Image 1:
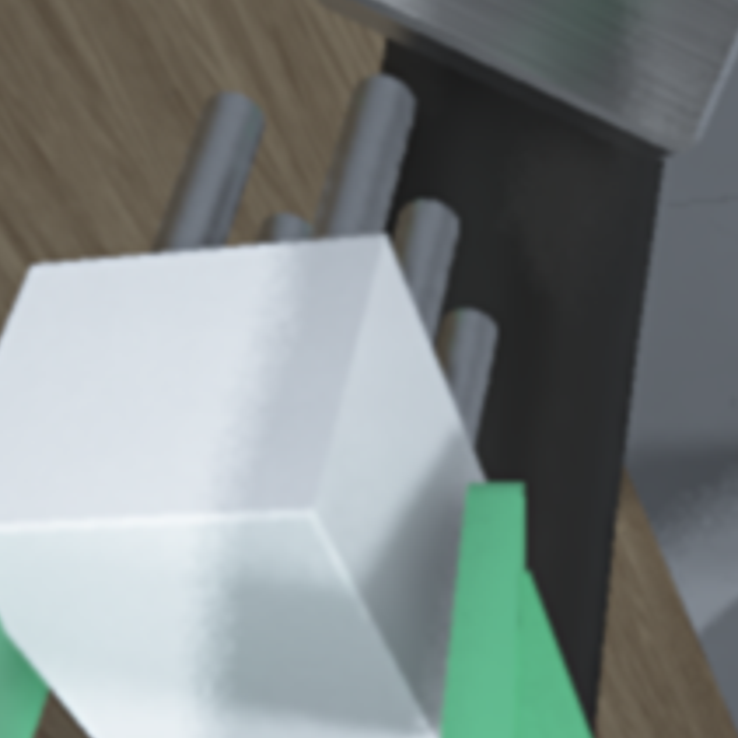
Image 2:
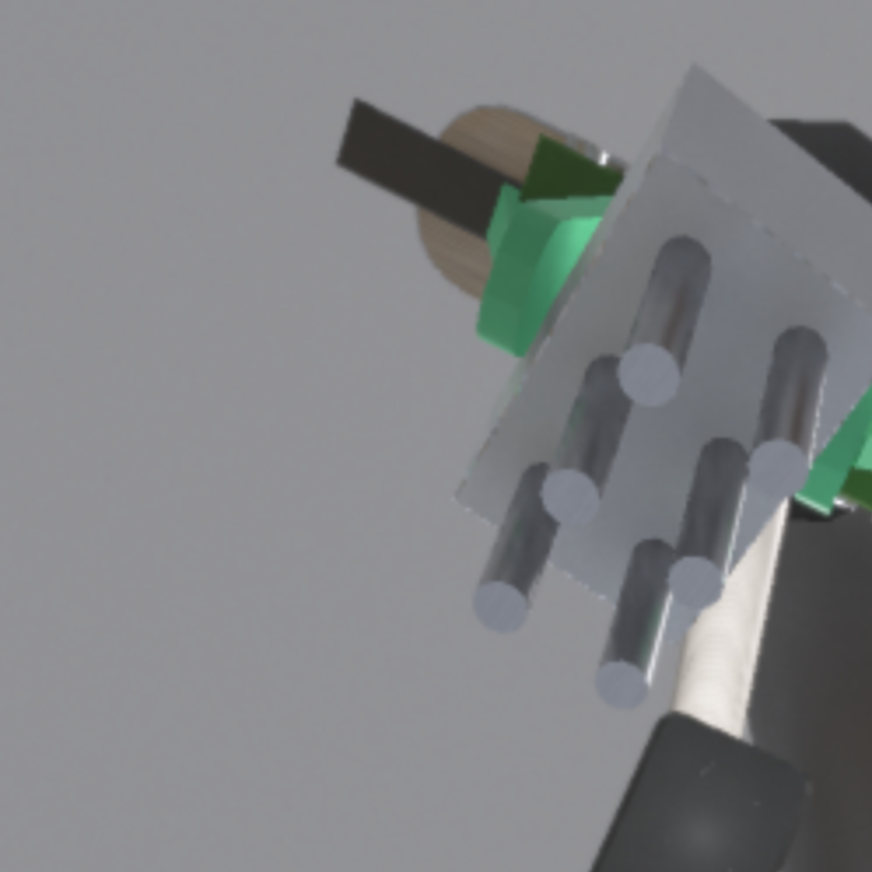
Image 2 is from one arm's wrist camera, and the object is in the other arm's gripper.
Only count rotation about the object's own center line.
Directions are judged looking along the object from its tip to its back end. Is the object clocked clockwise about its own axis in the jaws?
yes

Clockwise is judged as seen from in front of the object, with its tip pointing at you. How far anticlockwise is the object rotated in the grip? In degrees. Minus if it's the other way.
-12.7

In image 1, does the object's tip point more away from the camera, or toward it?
away
